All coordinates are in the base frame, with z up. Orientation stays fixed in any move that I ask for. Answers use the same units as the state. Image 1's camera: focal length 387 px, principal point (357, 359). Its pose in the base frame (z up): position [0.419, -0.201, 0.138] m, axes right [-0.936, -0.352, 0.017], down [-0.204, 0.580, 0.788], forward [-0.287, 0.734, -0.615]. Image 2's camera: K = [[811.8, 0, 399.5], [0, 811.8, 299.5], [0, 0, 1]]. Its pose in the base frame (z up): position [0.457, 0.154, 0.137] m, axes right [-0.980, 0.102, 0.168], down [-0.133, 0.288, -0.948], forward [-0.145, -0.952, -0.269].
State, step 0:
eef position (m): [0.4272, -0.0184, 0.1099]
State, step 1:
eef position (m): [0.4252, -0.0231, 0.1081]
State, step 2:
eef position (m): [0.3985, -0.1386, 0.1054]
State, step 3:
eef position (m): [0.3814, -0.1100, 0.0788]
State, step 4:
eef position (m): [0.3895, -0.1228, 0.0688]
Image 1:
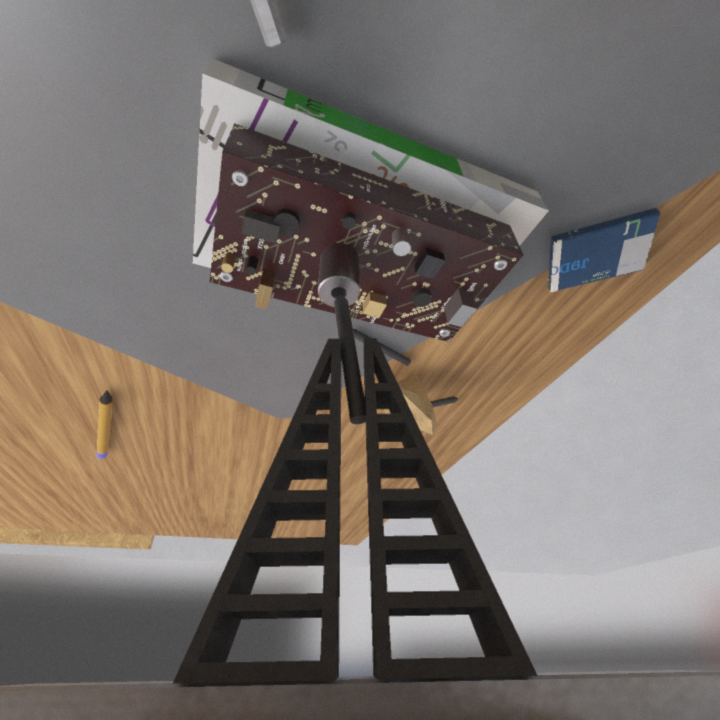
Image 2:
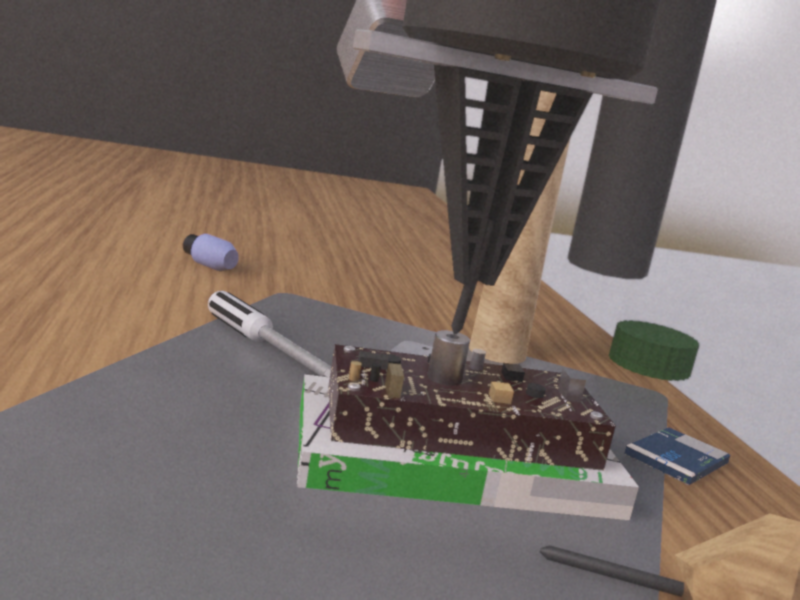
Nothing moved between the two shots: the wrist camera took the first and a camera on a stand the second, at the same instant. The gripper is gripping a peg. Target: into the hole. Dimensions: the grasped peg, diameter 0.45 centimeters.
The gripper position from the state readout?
[0.3895, -0.1228, 0.0688]
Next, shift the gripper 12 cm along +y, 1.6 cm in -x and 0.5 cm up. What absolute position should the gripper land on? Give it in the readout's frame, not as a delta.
[0.3735, -0.0028, 0.0738]
